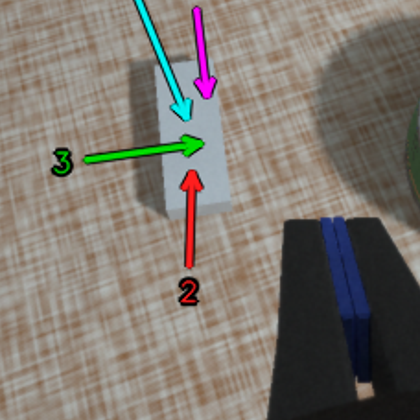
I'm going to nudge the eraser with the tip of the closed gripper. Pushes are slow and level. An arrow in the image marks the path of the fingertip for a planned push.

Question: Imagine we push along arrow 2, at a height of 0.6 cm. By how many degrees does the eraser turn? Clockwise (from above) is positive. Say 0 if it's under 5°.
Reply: 0
